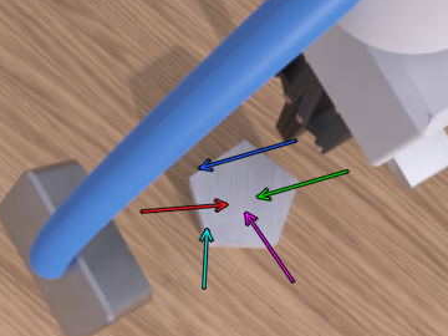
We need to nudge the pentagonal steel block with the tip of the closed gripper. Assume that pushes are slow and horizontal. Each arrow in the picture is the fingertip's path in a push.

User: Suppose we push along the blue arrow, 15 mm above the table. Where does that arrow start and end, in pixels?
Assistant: From (295, 140) to (200, 167)

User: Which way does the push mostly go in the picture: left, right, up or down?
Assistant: left

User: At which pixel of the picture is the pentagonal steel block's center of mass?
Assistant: (240, 201)

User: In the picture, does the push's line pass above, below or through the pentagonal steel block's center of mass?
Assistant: Above it

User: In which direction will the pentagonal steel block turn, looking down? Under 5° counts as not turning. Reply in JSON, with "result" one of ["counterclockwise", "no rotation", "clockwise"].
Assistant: {"result": "counterclockwise"}
